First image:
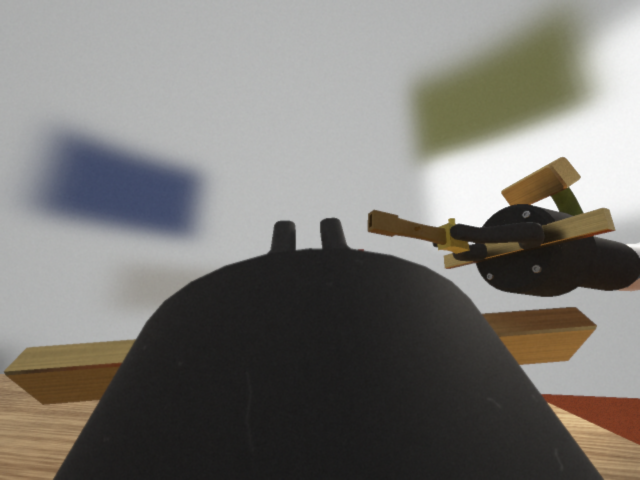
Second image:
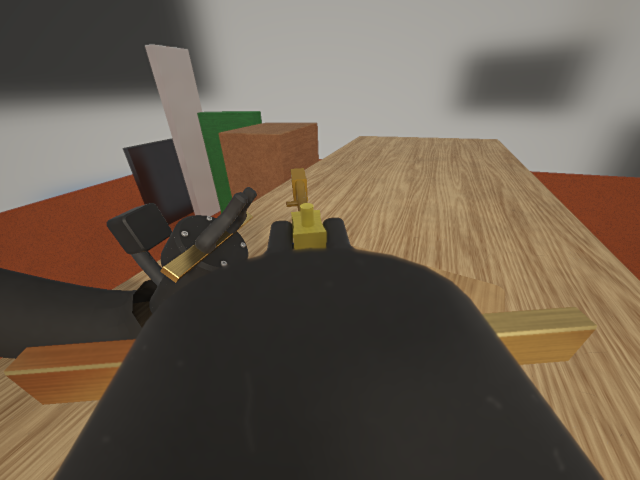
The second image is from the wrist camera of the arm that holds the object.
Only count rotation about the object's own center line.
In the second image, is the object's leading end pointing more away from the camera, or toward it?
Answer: Away
